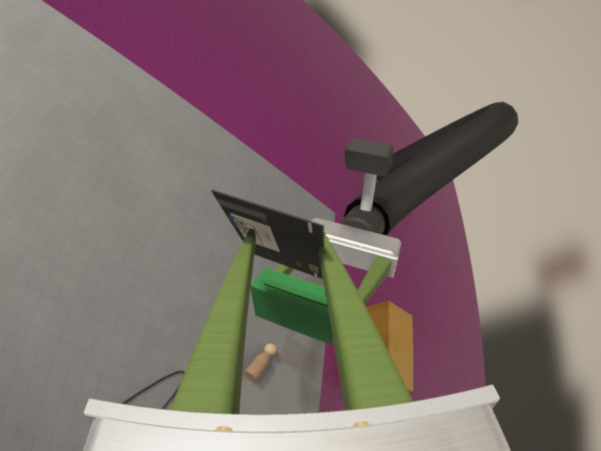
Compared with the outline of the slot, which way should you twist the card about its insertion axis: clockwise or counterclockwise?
Twist it clockwise.
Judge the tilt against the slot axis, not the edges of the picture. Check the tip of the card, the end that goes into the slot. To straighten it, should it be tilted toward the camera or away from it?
Toward the camera
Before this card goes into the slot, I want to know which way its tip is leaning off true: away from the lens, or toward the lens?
Away from the lens
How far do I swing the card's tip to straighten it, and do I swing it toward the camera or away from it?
30°, toward the camera
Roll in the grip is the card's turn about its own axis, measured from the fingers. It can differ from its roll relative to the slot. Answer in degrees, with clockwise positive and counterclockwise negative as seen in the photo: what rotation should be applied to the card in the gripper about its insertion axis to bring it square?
-24°
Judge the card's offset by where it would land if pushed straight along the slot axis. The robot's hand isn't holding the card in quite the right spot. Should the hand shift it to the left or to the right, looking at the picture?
It should shift it to the right.
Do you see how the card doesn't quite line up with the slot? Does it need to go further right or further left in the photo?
It needs to go further right.
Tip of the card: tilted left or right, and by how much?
Right by 5°
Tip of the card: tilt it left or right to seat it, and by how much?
Left by 5°
